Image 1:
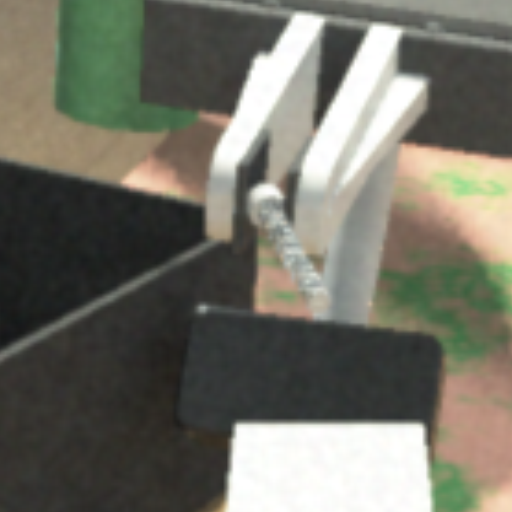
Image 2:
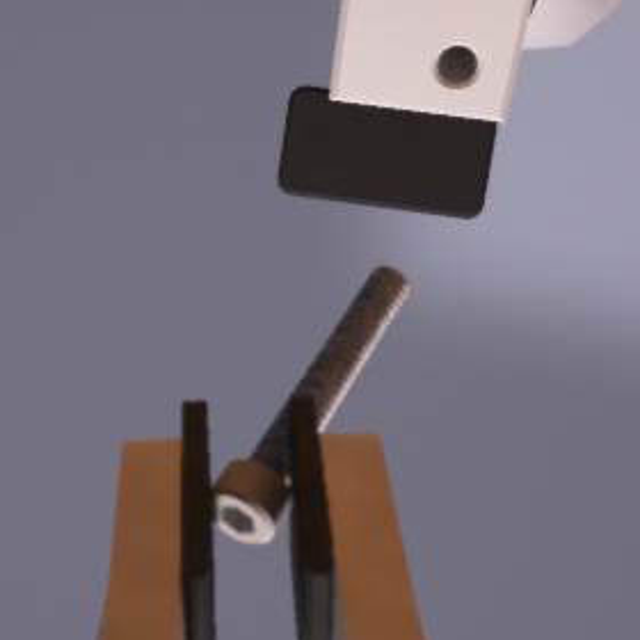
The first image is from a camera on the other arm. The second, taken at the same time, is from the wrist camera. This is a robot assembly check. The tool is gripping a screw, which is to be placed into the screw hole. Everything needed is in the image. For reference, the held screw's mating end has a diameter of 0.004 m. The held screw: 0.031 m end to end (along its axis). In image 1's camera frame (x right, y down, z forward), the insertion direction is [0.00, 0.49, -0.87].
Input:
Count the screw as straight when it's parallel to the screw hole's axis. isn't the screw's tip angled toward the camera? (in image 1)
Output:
no
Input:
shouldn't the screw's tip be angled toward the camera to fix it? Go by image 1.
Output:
yes
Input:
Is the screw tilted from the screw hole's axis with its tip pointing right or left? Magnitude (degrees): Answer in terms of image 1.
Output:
right, 18°
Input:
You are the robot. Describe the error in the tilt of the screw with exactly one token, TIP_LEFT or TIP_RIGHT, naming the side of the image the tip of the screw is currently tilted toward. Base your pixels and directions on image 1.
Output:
TIP_RIGHT
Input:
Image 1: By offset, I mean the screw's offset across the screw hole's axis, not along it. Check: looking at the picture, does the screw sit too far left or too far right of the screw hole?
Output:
Too far left
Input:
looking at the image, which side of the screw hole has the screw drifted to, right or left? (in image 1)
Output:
left
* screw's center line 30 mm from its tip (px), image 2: (240, 515)
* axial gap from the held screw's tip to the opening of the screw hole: 53.9 mm
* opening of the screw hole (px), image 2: (457, 66)
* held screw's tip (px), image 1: (319, 303)
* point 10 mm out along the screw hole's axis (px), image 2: (455, 100)
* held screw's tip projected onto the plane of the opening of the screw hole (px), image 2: (415, 48)
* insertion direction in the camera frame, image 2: [0.18, -0.60, 0.78]
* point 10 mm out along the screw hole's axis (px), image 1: (359, 432)
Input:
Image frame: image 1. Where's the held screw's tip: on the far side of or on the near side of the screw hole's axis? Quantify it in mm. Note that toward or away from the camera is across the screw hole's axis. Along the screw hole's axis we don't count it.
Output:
far side, 1.6 mm
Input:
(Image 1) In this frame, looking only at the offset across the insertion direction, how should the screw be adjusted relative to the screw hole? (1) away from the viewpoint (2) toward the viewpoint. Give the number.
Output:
2
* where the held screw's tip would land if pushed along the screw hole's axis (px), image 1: (317, 482)
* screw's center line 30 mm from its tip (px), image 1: (263, 201)
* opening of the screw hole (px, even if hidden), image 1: (361, 471)
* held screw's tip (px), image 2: (390, 281)
